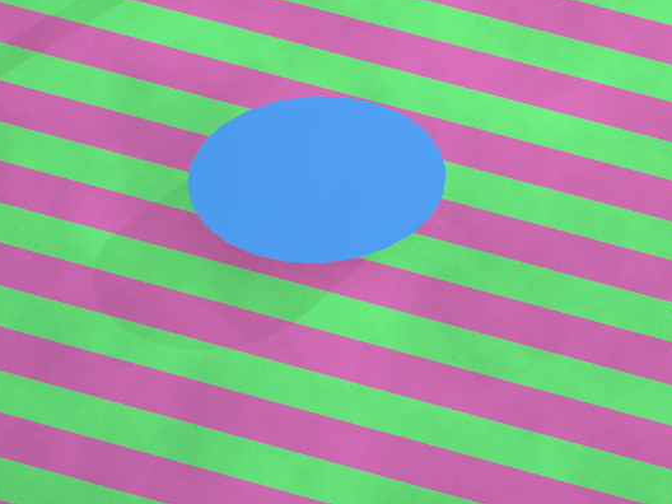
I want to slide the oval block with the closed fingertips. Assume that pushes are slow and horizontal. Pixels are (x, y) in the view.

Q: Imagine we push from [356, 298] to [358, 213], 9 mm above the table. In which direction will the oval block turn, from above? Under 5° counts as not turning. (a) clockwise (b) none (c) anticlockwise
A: c
